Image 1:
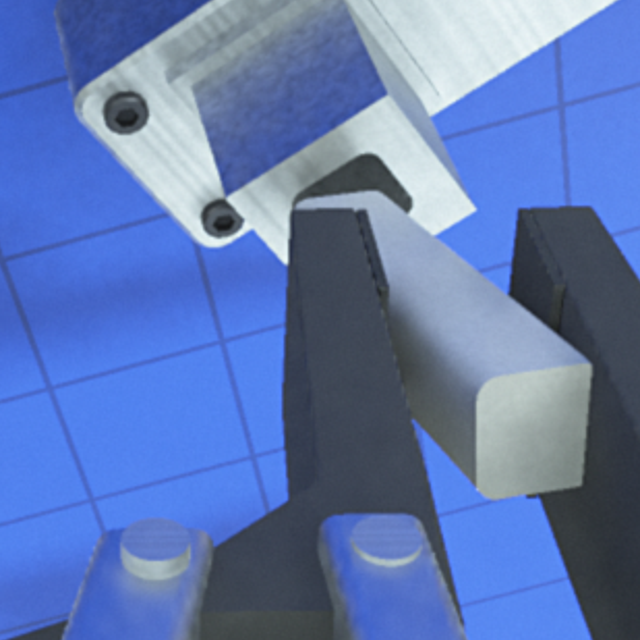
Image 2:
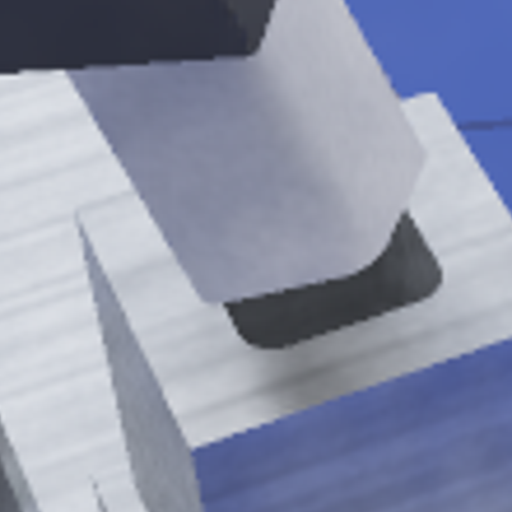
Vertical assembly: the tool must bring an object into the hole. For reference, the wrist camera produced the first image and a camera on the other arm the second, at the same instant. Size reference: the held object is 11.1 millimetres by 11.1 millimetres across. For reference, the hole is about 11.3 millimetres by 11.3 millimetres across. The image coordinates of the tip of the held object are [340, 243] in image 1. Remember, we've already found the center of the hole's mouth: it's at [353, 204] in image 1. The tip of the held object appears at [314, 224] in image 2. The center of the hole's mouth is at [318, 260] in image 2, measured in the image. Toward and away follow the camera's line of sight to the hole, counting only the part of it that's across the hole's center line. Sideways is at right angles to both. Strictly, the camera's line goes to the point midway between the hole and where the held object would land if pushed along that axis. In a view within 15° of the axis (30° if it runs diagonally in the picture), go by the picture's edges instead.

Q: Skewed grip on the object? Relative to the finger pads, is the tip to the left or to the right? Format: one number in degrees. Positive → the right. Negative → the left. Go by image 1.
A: -12
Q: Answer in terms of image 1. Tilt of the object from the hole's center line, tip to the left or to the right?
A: Left
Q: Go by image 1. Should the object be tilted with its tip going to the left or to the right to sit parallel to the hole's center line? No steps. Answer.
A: Right
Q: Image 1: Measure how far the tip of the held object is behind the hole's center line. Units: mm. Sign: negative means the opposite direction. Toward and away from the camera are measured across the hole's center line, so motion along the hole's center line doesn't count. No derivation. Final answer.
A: 0
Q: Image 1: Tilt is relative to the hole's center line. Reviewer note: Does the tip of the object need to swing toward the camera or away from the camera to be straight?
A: The tip needs to swing 18° toward the camera.
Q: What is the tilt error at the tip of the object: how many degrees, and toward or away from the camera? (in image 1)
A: 18° away from the camera
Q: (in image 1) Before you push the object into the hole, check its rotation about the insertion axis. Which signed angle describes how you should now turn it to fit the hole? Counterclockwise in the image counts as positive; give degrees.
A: +36°
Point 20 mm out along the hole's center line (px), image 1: [402, 325]
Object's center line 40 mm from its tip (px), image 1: [493, 387]
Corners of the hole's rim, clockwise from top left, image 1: [284, 201], [371, 146], [420, 207], [335, 259]
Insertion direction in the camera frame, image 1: [-0.14, -0.62, 0.77]
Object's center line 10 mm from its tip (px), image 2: [228, 73]
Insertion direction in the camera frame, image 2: [0.02, 0.79, 0.61]
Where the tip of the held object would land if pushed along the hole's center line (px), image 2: [325, 295]
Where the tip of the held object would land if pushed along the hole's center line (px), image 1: [329, 214]
